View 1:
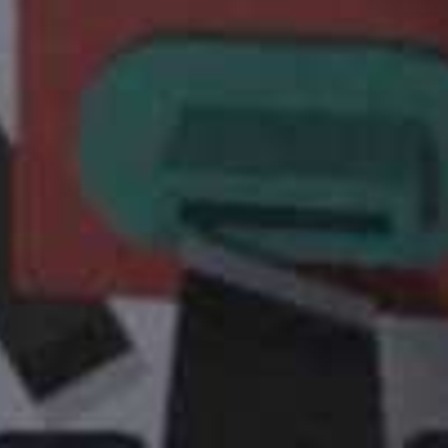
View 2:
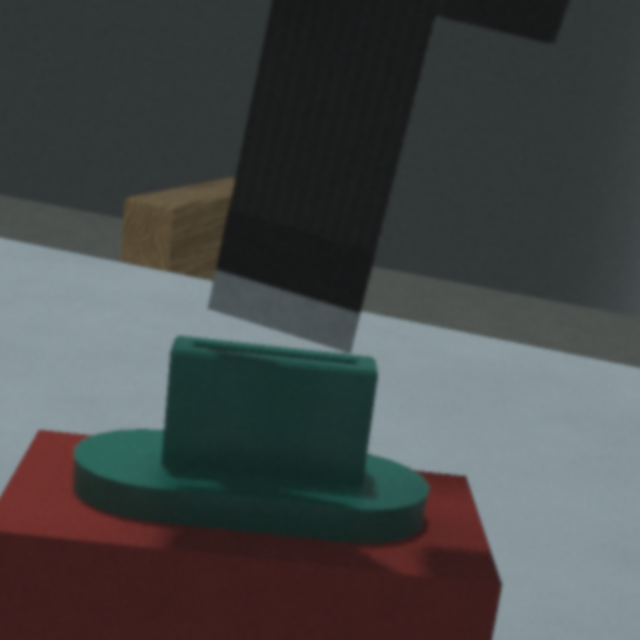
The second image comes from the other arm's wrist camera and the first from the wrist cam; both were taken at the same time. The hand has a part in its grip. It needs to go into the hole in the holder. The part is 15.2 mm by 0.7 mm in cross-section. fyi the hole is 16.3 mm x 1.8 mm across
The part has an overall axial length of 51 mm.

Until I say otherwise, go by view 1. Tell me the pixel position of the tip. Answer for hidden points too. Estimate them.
(279, 273)
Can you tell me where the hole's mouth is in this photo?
(284, 220)
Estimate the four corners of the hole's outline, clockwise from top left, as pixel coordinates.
(180, 202), (390, 215), (389, 238), (180, 225)
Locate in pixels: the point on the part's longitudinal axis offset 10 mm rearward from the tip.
(279, 352)
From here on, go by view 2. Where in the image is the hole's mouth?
(275, 352)
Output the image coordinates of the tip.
(278, 330)
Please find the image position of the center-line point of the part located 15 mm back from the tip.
(313, 177)
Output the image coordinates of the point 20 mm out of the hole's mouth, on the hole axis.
(298, 148)
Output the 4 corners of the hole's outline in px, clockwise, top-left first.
(195, 341), (355, 359), (356, 363), (194, 345)
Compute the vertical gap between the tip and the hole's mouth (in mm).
3
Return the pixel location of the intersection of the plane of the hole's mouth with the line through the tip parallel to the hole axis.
(275, 359)
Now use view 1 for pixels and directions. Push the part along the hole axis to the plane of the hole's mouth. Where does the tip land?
(284, 252)
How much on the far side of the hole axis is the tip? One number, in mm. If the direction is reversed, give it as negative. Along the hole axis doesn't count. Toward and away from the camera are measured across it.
2
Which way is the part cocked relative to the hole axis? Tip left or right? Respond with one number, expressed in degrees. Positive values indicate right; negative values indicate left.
-6
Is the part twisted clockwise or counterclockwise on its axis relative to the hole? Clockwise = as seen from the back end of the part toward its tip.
Clockwise
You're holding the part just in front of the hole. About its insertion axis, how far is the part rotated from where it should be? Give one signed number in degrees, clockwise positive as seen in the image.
+19°
